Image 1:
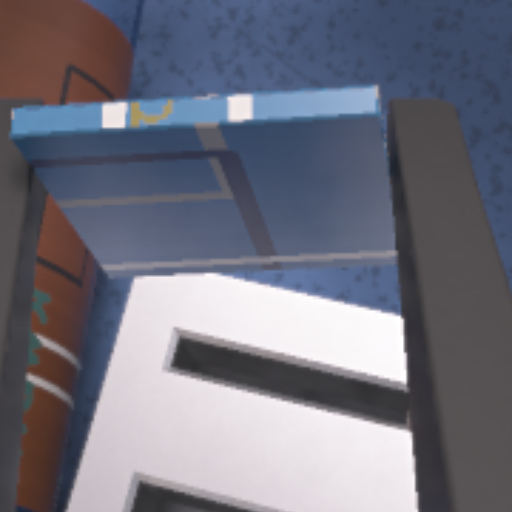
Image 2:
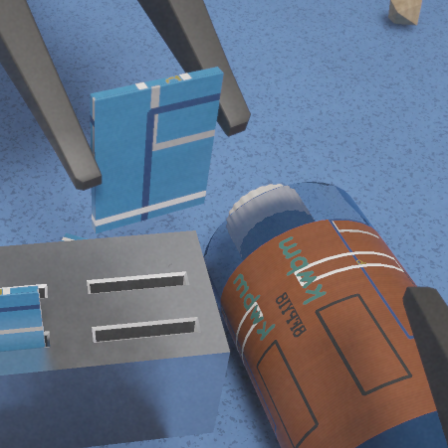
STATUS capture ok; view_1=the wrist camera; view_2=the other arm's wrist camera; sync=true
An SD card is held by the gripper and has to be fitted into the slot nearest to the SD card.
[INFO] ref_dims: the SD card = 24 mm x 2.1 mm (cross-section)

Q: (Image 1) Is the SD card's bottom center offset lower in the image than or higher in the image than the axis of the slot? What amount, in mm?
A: 0.9 mm higher
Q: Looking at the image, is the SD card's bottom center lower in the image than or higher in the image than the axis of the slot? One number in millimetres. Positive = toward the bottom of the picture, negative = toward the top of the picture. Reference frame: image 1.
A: -0.9
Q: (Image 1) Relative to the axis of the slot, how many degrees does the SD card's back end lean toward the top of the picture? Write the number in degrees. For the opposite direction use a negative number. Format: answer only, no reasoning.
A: 1.0
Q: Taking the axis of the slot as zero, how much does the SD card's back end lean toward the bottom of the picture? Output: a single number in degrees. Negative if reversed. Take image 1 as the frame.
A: -1.0
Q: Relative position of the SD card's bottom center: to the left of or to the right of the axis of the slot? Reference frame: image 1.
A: right
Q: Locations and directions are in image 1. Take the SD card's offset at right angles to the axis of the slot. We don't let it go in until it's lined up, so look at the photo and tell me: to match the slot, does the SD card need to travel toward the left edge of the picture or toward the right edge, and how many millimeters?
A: Toward the left edge, 1.3 mm
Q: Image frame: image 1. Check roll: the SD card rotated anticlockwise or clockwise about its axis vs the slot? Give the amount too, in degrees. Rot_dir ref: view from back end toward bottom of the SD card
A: 15.5° anticlockwise
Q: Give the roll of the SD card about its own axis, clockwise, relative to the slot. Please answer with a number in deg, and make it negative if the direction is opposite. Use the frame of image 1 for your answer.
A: -15.5
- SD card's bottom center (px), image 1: (254, 259)
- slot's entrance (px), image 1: (289, 378)
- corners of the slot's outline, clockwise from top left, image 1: (177, 334), (412, 391), (405, 424), (169, 365)
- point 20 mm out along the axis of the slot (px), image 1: (267, 331)
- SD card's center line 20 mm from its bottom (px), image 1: (218, 175)
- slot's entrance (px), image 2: (146, 329)
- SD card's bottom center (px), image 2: (149, 215)
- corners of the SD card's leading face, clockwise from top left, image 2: (91, 227), (199, 197), (204, 204), (95, 234)
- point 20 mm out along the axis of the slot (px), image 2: (149, 276)
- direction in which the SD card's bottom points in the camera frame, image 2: [-0.03, 0.72, 0.69]
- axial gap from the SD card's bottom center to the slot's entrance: 40.4 mm
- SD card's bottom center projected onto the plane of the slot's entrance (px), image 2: (143, 333)
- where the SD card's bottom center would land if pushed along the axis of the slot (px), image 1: (301, 369)
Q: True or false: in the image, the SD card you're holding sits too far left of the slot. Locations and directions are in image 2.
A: True
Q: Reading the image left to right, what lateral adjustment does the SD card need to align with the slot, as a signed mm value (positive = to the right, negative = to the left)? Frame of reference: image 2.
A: +0.8 mm
